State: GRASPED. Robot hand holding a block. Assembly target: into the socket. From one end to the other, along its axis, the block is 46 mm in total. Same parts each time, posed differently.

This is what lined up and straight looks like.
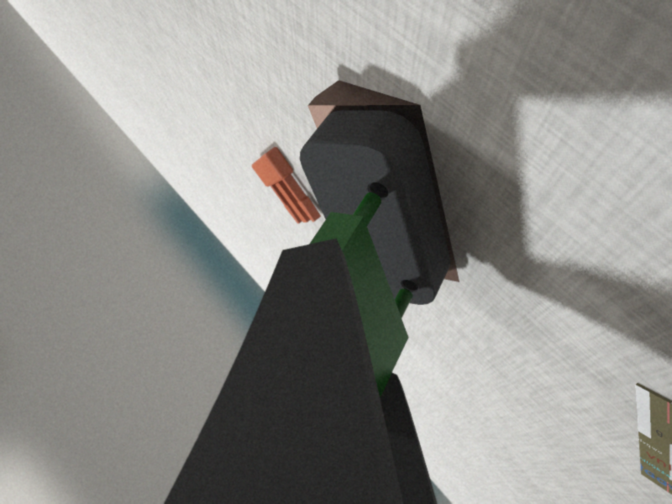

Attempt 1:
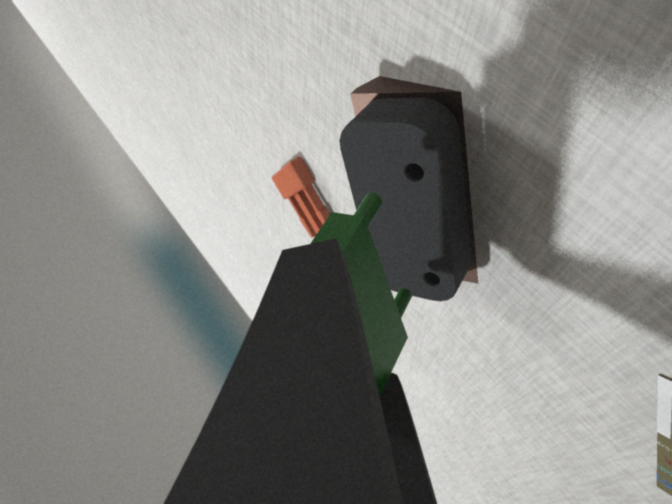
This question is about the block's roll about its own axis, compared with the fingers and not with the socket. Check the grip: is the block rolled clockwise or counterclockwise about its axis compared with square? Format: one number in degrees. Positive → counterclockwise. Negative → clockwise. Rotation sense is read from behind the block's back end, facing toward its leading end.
-1

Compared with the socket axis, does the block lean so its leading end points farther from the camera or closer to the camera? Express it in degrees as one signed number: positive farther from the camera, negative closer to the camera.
-7

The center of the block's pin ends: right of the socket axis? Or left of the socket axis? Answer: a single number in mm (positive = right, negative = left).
-5.0

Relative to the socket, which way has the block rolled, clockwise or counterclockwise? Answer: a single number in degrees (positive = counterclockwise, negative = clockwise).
-1
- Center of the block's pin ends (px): [392, 249]
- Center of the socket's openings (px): [423, 230]
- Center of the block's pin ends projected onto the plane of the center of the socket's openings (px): [409, 224]

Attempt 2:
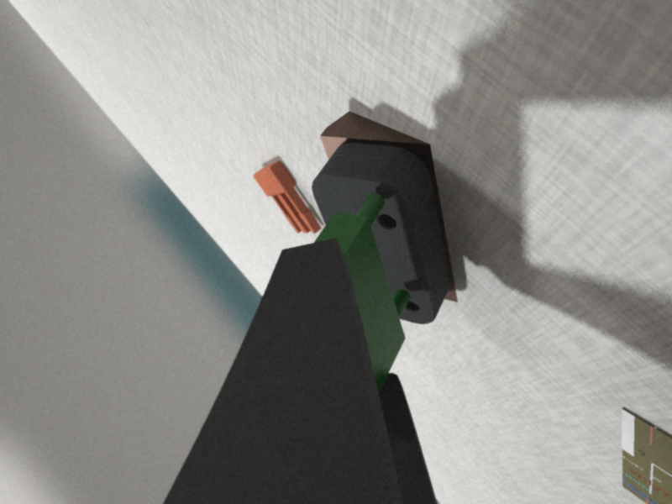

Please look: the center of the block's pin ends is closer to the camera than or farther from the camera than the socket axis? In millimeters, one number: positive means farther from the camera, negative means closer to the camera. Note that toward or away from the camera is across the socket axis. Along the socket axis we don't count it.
-10.4

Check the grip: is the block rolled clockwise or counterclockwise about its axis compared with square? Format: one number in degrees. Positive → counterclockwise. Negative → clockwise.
-2

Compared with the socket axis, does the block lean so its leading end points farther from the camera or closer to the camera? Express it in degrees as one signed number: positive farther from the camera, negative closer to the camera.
1

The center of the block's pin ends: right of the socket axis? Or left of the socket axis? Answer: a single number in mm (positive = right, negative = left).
-5.2

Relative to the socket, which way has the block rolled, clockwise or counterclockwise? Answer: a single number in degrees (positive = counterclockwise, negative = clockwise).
0
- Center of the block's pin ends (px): [392, 250]
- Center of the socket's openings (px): [400, 268]
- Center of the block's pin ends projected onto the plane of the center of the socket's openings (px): [394, 245]

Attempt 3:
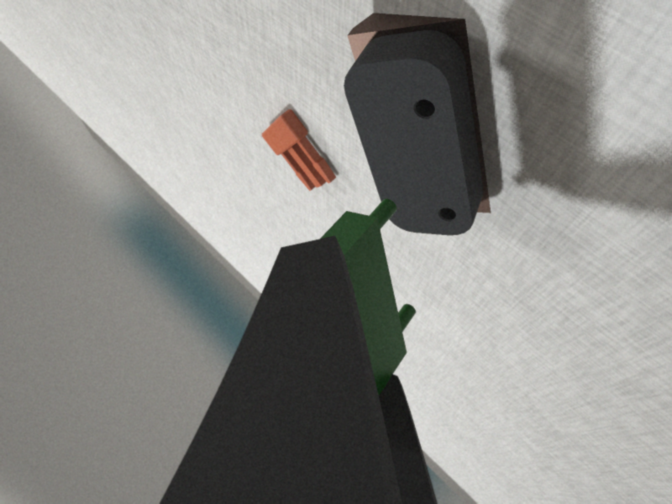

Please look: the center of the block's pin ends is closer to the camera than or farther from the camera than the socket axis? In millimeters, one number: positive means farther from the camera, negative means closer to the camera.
14.4

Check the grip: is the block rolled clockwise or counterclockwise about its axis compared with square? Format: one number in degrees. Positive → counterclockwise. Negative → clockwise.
-1

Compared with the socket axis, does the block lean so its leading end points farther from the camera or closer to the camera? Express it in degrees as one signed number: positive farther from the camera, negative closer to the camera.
3

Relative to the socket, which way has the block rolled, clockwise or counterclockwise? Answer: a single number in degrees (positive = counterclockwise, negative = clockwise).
-1
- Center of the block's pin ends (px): [401, 260]
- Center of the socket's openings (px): [437, 166]
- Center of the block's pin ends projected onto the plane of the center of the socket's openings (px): [428, 196]

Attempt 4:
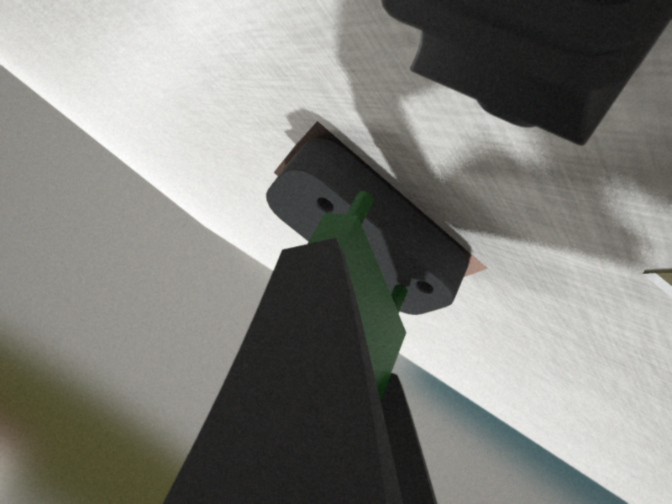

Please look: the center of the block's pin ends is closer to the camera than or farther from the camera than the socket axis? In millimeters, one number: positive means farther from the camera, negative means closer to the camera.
-6.3

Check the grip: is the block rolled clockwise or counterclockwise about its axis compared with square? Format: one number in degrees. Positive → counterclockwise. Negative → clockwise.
0

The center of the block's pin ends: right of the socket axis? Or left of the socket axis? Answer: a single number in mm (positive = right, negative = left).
2.6

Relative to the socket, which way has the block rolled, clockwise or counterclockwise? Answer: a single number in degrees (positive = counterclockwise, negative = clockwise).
-38
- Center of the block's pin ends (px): [385, 246]
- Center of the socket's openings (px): [375, 247]
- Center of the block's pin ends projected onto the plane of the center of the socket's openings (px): [388, 241]

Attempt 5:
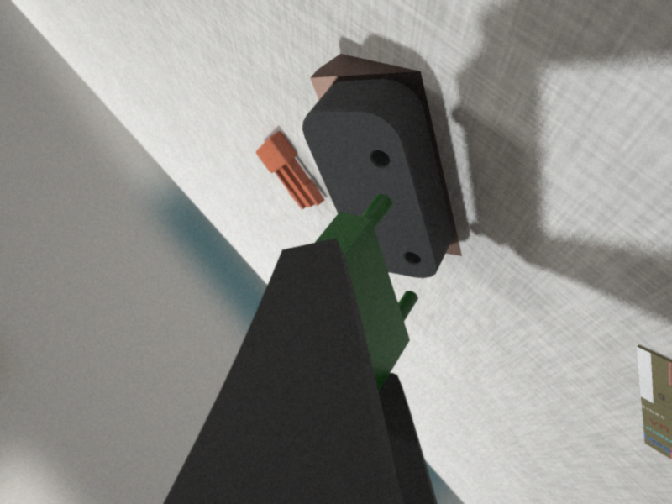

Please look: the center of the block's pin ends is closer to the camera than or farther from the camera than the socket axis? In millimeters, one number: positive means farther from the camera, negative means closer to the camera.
1.8

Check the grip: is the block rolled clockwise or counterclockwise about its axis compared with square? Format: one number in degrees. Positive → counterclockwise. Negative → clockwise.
-2

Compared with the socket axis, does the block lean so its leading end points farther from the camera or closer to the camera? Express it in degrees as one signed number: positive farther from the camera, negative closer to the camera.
-3

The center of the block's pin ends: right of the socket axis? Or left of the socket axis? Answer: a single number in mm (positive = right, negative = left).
6.7

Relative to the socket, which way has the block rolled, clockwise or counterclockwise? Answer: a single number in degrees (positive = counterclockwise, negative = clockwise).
-3
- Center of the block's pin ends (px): [400, 251]
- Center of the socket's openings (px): [397, 213]
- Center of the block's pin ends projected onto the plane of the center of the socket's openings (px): [414, 226]

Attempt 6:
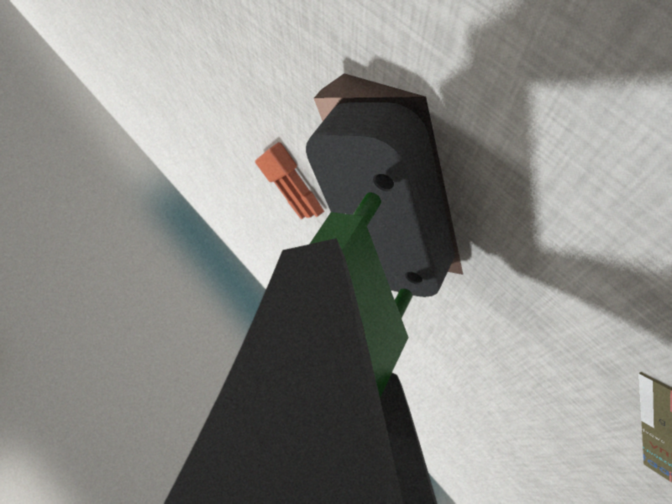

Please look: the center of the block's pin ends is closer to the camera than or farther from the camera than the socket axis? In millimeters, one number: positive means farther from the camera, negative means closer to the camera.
0.4

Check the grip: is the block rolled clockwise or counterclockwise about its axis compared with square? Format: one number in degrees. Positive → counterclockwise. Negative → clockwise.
0

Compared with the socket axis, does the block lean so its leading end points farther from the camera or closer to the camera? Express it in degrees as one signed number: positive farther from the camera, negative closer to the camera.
0

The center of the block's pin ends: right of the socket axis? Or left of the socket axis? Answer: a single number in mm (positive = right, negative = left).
-0.1

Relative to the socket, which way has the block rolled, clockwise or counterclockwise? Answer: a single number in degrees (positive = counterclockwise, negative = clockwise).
0
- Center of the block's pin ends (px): [392, 249]
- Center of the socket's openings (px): [400, 234]
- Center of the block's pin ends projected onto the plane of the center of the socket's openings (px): [399, 235]

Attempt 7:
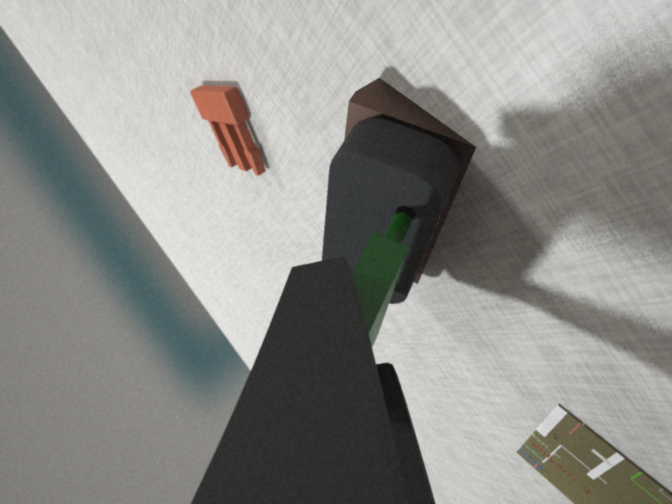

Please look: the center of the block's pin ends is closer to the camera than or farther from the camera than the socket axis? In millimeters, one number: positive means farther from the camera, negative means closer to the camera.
-0.3

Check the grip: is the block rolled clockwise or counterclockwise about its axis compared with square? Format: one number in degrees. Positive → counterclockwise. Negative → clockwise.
-25

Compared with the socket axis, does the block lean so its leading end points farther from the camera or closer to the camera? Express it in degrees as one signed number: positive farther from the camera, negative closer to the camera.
0

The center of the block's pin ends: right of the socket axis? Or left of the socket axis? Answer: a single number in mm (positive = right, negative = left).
-0.2

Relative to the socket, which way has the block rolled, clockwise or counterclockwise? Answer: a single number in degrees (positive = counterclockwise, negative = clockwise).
0
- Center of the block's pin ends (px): [391, 258]
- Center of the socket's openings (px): [393, 255]
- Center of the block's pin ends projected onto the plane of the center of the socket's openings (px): [393, 254]
